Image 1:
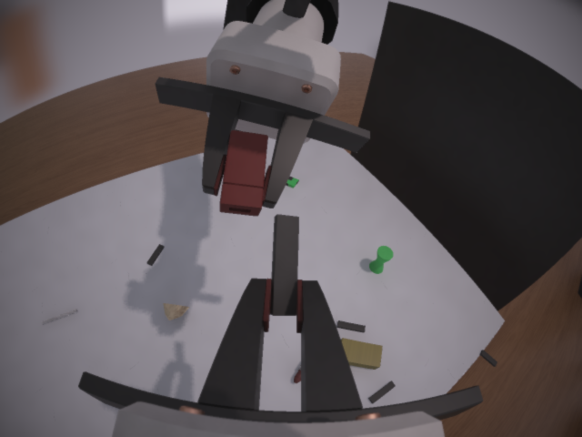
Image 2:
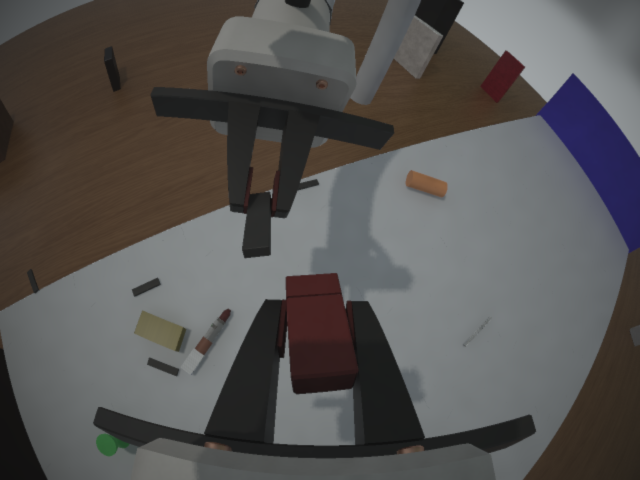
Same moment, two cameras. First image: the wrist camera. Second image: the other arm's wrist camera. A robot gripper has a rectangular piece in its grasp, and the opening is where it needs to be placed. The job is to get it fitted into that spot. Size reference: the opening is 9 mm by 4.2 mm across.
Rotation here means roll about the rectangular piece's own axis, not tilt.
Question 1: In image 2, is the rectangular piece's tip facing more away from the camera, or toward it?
Toward

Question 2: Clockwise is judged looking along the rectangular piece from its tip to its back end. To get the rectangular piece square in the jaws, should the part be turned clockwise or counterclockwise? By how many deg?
Clockwise, 16°

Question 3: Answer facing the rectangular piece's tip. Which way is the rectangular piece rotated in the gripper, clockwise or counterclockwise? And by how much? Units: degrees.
Counterclockwise, 16°

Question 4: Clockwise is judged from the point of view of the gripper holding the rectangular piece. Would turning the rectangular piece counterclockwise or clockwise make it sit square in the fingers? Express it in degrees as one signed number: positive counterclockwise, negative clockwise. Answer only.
16
